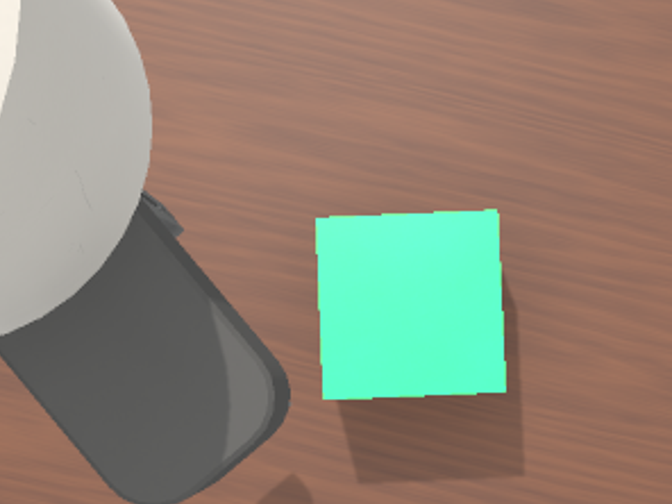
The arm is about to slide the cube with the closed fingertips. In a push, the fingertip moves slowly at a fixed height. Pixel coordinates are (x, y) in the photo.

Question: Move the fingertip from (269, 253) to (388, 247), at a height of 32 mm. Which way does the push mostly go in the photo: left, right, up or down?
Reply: right

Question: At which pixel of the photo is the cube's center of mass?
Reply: (411, 309)

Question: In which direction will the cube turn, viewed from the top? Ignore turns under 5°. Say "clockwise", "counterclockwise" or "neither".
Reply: clockwise
